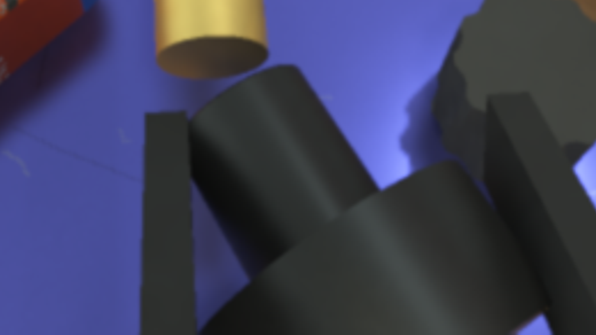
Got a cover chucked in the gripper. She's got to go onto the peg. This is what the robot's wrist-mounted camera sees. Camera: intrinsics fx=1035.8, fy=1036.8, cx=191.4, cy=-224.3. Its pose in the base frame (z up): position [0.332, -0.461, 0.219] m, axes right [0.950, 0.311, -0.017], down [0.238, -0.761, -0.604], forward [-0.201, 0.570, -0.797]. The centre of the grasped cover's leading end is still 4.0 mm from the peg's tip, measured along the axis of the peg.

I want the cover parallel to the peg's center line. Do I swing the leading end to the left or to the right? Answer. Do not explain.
right
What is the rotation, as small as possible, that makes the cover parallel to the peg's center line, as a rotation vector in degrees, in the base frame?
[1, 0, -27]
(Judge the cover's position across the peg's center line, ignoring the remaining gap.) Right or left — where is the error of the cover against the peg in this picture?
Right
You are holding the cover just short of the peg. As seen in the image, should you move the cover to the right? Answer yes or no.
No
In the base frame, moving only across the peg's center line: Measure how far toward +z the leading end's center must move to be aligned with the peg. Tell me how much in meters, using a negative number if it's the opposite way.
0.0057
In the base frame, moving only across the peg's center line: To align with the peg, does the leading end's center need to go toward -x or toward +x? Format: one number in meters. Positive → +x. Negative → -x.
-0.0025
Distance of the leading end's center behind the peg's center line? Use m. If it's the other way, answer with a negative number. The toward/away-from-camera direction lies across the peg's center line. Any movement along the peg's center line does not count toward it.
0.0057
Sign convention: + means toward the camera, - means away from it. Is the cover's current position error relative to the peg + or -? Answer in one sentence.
The error is -.
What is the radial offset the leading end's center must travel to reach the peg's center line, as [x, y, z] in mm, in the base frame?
[-2.5, -1.0, 5.7]
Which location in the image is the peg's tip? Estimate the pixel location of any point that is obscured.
[212, 58]
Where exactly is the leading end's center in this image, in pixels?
[237, 108]
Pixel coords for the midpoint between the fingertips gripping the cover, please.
[336, 142]
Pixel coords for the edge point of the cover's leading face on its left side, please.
[173, 146]
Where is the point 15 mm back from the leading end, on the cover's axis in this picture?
[309, 225]
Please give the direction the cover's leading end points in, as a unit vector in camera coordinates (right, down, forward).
[-0.50, -0.68, 0.54]
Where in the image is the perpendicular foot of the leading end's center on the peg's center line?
[214, 92]
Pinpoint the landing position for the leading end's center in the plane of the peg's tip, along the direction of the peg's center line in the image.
[235, 75]
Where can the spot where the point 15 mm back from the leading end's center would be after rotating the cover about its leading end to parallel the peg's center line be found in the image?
[248, 245]
